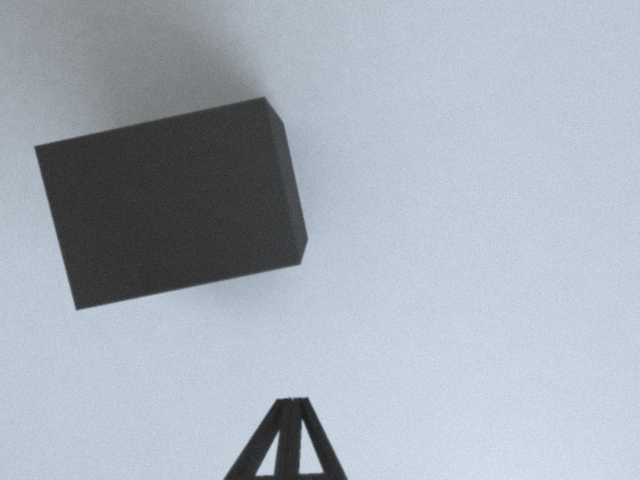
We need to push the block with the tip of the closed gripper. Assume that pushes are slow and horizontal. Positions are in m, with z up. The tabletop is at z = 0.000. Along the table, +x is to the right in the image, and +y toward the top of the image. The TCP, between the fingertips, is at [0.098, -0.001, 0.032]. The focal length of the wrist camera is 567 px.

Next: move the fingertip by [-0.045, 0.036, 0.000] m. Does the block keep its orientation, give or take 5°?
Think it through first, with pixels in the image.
The push goes from [293, 407] to [89, 248].
In the image, it goes mostly left.
The center of mass is at [196, 201]. Projected to the push's height, it's at [188, 202].
The push's line passes below the center of mass.
Pushing left, below the center of mass, turns it clockwise.
Answer: No

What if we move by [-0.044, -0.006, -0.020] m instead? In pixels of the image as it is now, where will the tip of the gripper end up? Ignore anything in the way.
[131, 398]

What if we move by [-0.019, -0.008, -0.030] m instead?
[232, 391]

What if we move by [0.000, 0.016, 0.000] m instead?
[292, 338]
